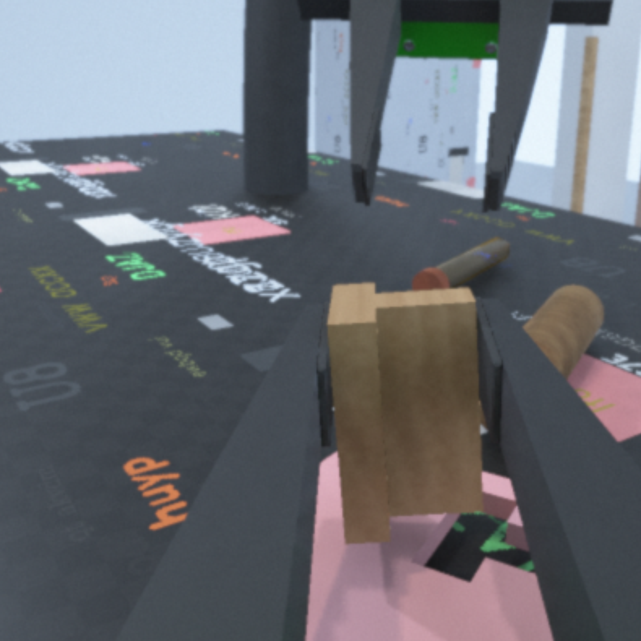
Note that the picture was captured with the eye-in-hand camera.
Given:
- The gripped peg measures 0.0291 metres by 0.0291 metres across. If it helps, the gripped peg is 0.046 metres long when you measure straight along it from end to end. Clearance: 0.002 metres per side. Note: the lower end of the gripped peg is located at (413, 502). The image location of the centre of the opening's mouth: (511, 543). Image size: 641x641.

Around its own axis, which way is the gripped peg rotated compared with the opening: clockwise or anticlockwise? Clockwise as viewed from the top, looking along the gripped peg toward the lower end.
anticlockwise
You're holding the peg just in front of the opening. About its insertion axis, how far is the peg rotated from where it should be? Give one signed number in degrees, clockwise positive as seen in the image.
-28°
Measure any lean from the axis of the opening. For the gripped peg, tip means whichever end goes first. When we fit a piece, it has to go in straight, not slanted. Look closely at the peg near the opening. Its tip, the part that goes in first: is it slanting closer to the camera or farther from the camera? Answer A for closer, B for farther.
A
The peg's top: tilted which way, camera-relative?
Away from the camera.
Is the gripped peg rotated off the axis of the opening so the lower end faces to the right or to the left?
right
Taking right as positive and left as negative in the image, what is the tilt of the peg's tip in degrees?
5°
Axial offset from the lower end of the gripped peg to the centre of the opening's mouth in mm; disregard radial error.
8.2 mm
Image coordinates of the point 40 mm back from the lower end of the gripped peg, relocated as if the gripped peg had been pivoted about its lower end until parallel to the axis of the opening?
(419, 330)
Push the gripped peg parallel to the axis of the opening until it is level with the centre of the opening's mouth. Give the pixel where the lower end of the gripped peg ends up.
(411, 534)
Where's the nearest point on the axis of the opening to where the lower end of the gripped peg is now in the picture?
(513, 510)
